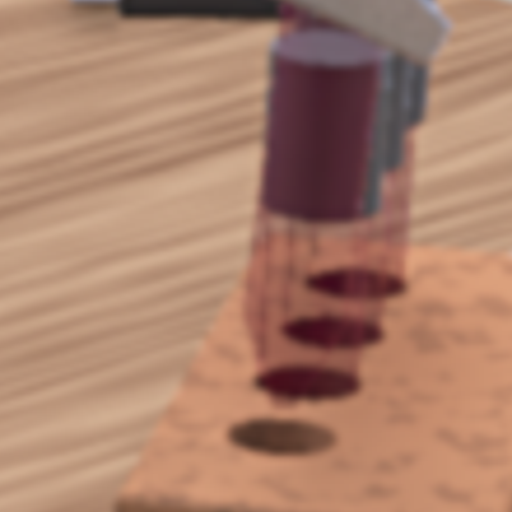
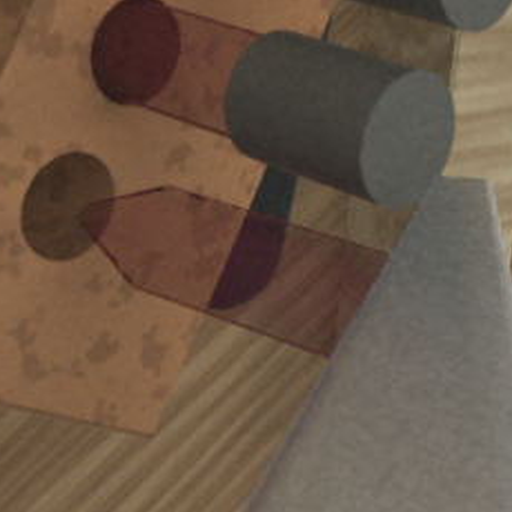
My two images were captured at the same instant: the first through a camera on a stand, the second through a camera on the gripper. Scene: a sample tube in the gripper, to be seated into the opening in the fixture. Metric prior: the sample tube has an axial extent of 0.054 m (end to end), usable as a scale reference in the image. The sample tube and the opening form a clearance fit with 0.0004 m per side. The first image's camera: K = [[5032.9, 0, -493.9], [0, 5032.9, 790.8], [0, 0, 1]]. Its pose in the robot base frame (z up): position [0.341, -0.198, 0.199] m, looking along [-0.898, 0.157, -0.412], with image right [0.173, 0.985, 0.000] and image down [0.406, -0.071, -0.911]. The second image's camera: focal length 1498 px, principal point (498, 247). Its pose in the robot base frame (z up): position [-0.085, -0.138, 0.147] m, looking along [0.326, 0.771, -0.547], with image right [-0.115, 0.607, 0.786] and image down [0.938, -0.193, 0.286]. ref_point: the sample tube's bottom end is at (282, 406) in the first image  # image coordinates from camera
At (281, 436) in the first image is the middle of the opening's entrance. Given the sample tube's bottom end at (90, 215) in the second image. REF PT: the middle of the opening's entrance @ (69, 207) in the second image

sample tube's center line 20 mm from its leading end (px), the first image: (313, 177)
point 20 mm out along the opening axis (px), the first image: (296, 211)
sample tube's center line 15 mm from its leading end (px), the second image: (226, 261)
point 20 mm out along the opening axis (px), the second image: (236, 279)
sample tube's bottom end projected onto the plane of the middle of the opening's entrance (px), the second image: (68, 206)
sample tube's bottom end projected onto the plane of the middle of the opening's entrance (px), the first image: (280, 436)

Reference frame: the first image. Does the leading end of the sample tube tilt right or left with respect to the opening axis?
left

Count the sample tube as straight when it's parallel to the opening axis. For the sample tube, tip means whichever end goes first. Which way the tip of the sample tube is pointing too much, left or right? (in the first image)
It points too much to the left.

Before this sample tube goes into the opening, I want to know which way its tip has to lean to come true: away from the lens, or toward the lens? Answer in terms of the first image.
Away from the lens

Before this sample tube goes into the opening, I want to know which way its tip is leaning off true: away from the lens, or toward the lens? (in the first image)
Toward the lens
